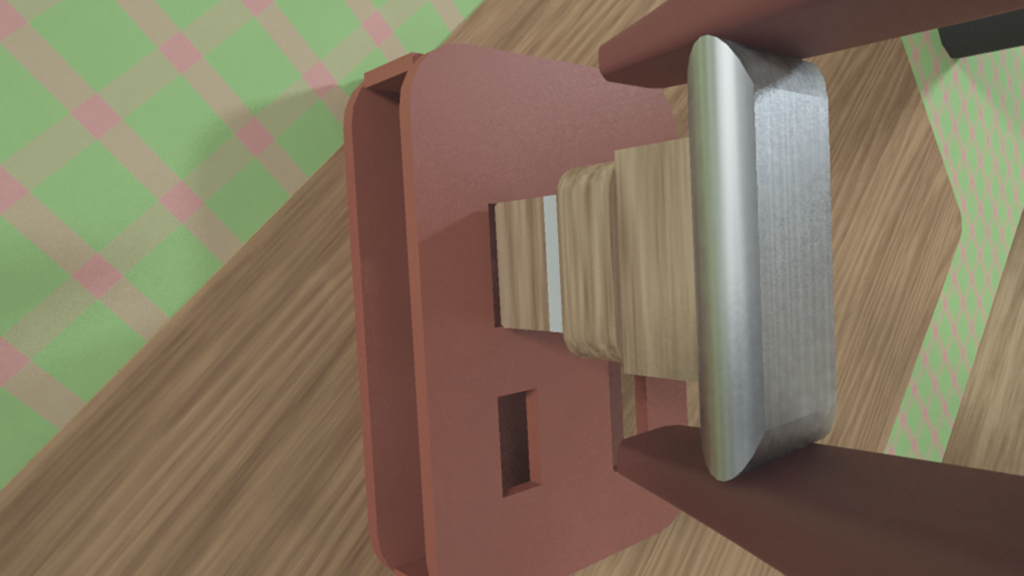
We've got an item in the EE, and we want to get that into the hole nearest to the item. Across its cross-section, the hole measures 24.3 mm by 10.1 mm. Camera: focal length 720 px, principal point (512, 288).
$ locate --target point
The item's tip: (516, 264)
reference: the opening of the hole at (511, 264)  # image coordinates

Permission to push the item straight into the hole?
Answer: Yes. It's lined up and straight, so guide it straight in.

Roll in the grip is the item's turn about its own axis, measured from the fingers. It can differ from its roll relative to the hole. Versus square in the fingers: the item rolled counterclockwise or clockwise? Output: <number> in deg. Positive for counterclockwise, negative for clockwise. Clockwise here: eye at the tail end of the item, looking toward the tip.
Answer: 0

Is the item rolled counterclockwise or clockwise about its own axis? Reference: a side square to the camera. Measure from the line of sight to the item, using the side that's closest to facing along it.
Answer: counterclockwise

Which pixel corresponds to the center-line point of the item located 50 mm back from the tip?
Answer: (741, 257)

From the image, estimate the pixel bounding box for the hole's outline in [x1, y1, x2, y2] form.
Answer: [487, 203, 532, 327]

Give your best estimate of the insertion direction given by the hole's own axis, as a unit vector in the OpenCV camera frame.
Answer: [-0.65, -0.01, 0.76]

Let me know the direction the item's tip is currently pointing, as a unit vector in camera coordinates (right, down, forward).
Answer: [-0.65, -0.01, 0.76]

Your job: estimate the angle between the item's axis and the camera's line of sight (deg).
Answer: 41°

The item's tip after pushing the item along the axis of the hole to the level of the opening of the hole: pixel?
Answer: (511, 264)

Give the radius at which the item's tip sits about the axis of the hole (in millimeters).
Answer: 0.0 mm
